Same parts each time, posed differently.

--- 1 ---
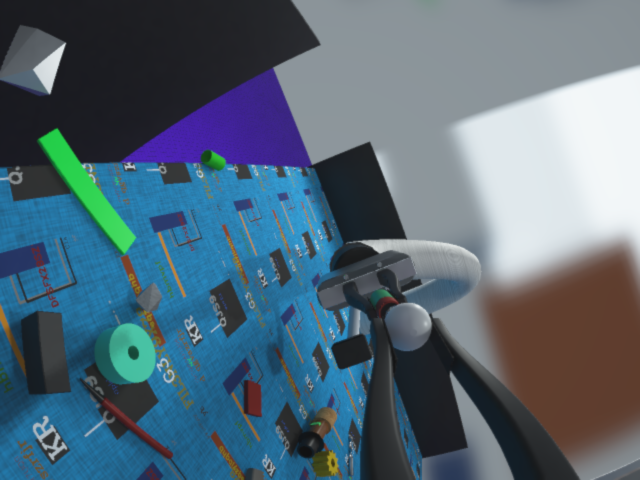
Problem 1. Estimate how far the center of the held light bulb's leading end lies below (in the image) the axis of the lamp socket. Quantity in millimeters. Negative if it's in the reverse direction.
-5.2
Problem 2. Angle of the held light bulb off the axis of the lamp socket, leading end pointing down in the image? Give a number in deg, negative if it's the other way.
3
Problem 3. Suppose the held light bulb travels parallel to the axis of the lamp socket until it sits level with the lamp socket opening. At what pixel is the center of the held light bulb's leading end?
(386, 304)
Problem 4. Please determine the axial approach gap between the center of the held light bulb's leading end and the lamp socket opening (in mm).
27.8 mm

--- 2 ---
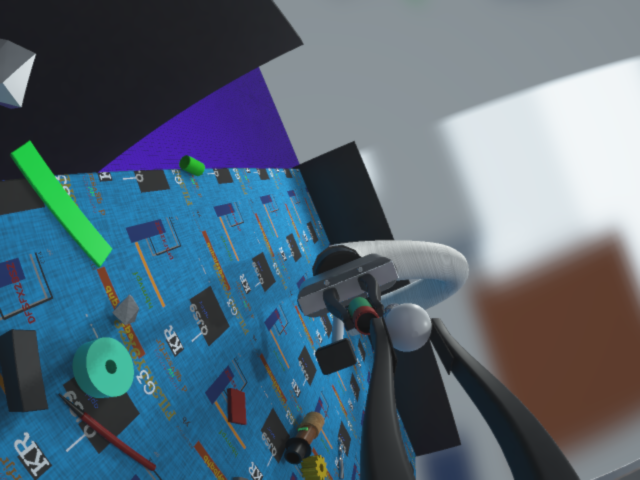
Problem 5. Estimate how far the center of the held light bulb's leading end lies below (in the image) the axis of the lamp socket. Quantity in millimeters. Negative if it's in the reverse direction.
-11.2
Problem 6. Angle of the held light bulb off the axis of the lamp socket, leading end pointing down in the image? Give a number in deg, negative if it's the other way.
0
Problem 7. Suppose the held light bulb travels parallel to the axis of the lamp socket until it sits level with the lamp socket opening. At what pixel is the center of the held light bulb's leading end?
(384, 304)
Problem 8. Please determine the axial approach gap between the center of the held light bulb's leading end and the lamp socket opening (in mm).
23.0 mm

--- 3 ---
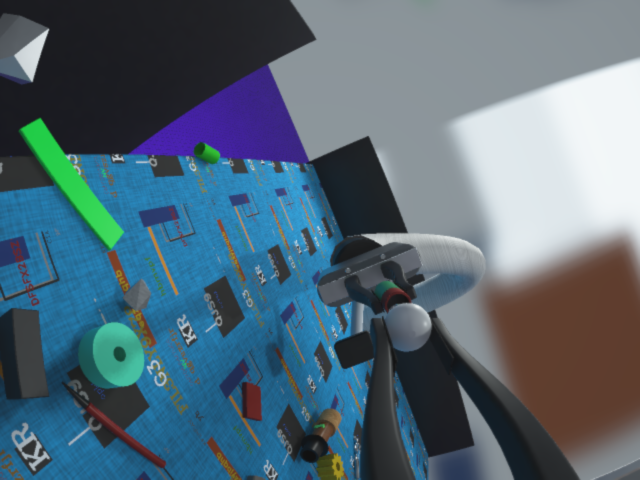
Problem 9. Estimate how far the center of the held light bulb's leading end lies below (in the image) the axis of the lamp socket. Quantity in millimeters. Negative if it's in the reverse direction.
2.9
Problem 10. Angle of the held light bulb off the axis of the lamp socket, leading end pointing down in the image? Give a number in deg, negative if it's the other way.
0
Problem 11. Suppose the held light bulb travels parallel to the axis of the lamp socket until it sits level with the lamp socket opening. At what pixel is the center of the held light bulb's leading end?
(394, 310)
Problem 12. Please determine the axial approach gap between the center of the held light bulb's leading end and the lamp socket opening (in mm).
9.6 mm

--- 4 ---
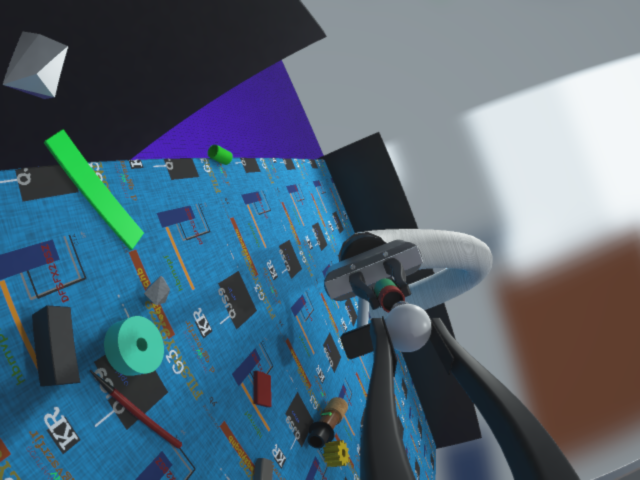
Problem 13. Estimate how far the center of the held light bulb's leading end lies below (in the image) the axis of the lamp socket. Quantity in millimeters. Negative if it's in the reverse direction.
-1.5
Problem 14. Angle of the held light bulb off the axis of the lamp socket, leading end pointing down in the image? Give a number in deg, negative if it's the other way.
-2
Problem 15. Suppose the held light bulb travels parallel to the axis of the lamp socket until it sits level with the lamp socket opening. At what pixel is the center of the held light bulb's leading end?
(393, 299)
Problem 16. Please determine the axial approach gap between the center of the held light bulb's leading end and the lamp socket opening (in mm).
29.7 mm

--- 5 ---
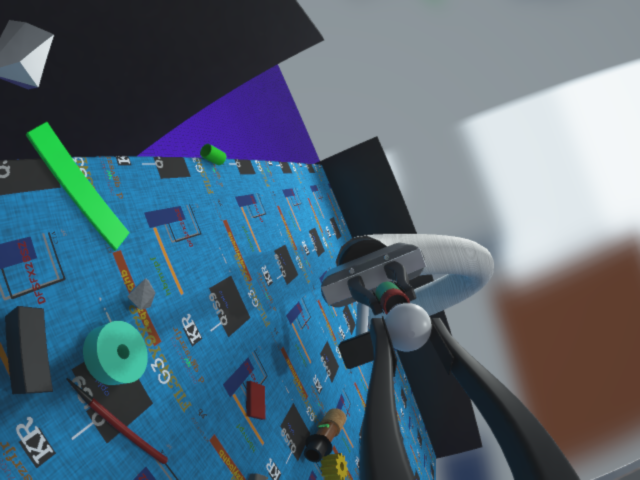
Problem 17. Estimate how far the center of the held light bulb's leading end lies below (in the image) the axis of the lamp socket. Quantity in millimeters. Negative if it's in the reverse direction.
2.3
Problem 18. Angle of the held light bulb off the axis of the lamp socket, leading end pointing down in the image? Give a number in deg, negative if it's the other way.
0
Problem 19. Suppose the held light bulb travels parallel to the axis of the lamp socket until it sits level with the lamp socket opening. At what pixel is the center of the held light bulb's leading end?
(396, 309)
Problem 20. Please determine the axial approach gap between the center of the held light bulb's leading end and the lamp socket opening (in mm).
10.0 mm

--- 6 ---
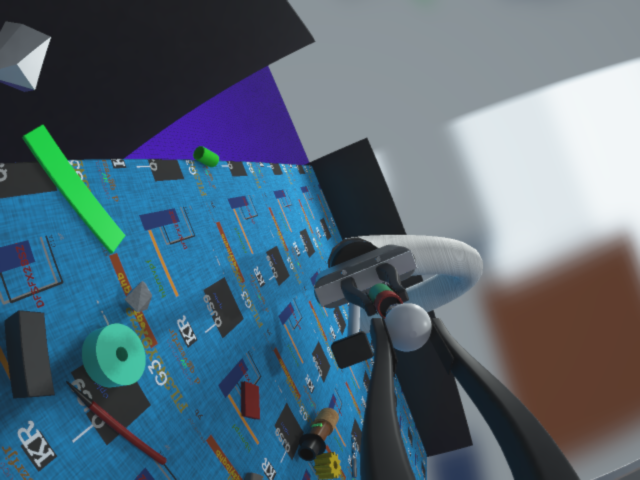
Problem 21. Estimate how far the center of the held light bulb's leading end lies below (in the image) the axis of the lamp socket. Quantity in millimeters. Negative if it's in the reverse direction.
0.0
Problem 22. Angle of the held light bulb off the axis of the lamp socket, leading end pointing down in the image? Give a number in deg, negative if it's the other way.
0
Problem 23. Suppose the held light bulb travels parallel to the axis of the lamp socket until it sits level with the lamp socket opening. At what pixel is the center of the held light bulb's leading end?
(390, 307)
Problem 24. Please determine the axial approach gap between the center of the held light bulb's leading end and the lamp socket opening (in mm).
16.4 mm

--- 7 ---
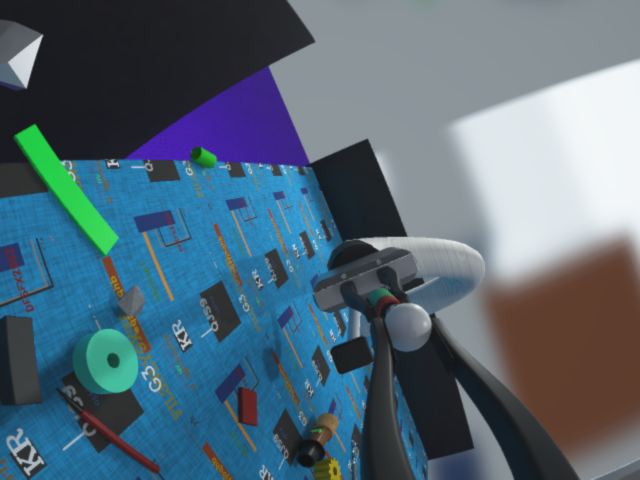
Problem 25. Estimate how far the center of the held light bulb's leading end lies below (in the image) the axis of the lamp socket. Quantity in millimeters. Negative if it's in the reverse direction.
-1.3
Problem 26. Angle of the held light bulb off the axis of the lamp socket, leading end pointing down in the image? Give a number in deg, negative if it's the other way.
0
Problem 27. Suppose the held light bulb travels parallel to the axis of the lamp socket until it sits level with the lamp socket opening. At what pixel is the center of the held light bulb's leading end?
(393, 311)
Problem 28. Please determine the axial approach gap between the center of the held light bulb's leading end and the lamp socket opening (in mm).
7.3 mm

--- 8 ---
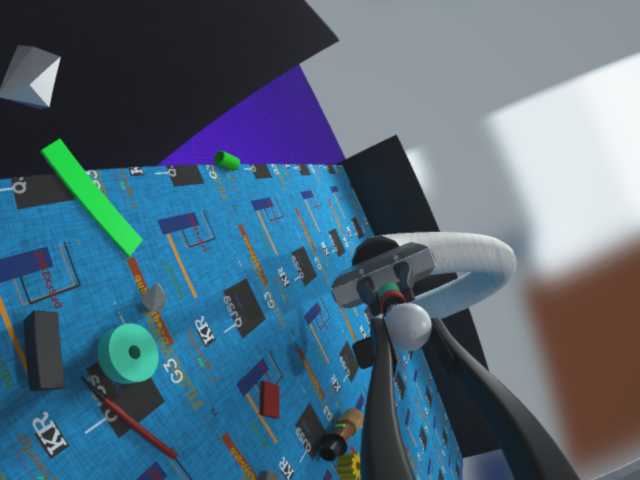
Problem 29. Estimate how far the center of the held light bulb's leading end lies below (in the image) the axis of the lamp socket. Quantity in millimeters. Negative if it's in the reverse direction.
1.4
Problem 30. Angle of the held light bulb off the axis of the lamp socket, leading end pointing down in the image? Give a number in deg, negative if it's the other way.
0
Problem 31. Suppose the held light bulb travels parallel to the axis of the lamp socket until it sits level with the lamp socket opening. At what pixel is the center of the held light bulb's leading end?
(394, 309)
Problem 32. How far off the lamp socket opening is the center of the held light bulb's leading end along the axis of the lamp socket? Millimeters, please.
Unclear when looking along the axis: probably 4 to 25 mm. A look from the side would help.
